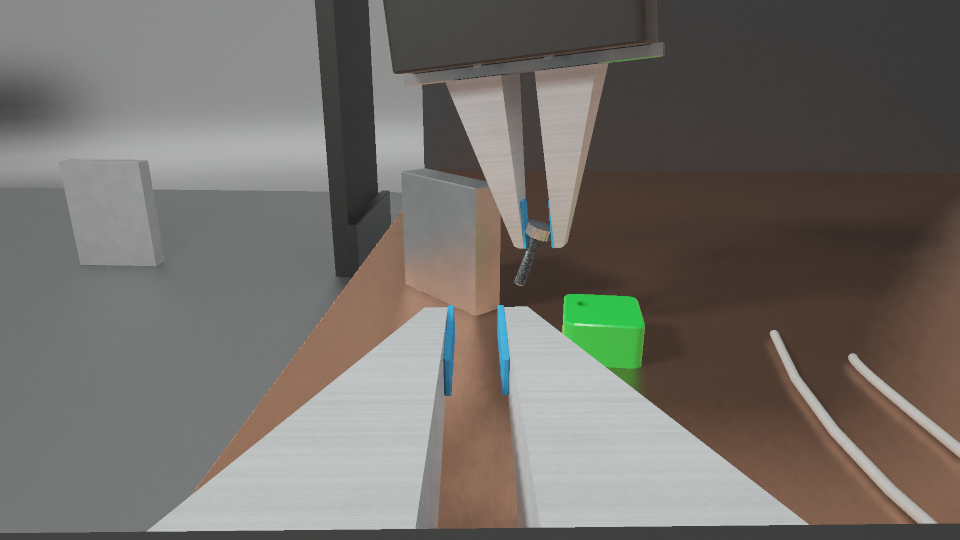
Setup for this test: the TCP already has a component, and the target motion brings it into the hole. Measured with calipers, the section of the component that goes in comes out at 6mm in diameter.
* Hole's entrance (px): [583, 303]
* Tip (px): [519, 283]
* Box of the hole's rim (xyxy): [577, 301, 590, 306]
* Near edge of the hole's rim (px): [584, 306]
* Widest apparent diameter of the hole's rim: 14 px
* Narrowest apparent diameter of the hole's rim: 5 px
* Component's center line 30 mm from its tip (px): [537, 234]
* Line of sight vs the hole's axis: 69°
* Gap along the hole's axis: 7 mm
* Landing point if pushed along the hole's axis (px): [519, 295]
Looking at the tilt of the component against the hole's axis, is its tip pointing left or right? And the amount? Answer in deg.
Left, 18°
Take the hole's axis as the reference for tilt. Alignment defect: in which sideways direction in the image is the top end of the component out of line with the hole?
Right
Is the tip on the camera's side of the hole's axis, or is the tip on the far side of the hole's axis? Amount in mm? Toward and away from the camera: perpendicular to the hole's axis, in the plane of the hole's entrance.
Far side, 8 mm
